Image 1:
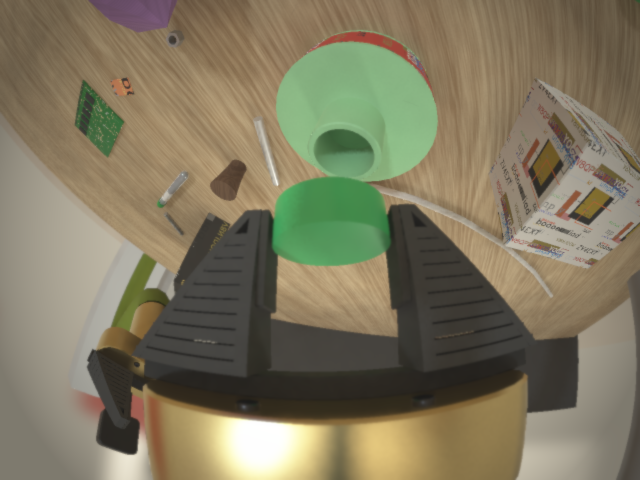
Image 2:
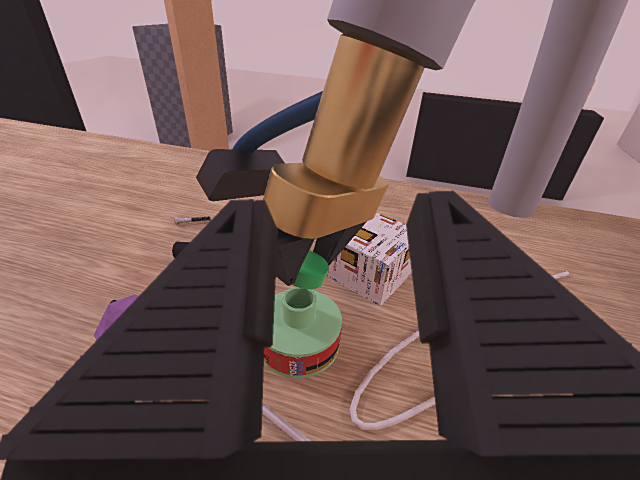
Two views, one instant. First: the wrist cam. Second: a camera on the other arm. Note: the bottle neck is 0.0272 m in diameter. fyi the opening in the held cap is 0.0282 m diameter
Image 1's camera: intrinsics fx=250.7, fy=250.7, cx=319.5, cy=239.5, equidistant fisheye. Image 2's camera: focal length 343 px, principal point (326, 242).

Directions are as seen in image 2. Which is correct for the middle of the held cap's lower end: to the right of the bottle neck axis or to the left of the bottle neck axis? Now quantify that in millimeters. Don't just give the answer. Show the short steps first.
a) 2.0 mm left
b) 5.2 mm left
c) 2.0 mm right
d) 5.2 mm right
Leading end at (302, 275), bottle neck at (299, 298)
Gap along the axis ≈ 24.3 mm
Pushed straight on, it lands at (301, 298)
Its miss has a component of 2.5 px right
Scale that way ≈ 1.28 px/mm
Offset = 2.5 / 1.28 = 2.0 mm
Answer: c
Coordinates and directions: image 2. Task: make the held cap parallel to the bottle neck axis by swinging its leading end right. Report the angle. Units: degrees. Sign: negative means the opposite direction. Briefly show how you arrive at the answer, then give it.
Leading end at (302, 275)
10 mm back along its center line: (306, 264)
If it were straight, that would be at (302, 264)
The difference has a component of 3.9 px right
At about 1.38 px/mm, that's 3.9 / 1.38 = 2.8 mm
Its tail end leans asin(2.8 / 10) = 16° that way, so its leading end points left
Answer: 16
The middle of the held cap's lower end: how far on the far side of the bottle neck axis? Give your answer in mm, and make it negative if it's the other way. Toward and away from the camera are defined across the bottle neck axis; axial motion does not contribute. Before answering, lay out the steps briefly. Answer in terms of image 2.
Image 2: leading end at (302, 275), bottle neck at (299, 298)
Image 1: leading end at (330, 209), bottle neck at (343, 154)
Let g be the gap along the axis, d the offset away from image 2's camera, and s the offset to the right in image 2
s ≈ 1.9 mm
In image 2 it looks 16.7 mm out along the axis: 0.71 g + 0.71 d = 16.7
In image 1 it looks 16.8 mm out along the axis: 0.64 g - 0.62 d + 0.46 s = 16.8
Solving: g = 24.2 mm, d = -0.7 mm
Answer: -0.7
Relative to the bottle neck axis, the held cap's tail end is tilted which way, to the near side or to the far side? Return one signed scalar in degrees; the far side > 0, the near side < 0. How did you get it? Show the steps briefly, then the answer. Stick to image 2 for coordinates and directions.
Leading end at (302, 275)
10 mm back along its center line: (306, 264)
If it were straight, that would be at (302, 264)
The difference has a component of 0.9 px to the far side
At about 0.88 px/mm, that's 0.9 / 0.88 = 1.0 mm
Its tail end leans asin(1.0 / 10) = 6° that way, so its leading end points to the near side
Answer: 6
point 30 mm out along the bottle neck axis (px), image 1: (322, 220)
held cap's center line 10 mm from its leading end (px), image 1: (331, 239)
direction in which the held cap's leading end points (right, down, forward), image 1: [-0.02, -0.92, 0.40]
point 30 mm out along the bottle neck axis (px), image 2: (299, 268)
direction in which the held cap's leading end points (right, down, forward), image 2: [-0.32, 0.83, 0.45]
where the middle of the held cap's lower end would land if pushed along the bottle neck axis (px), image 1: (345, 159)
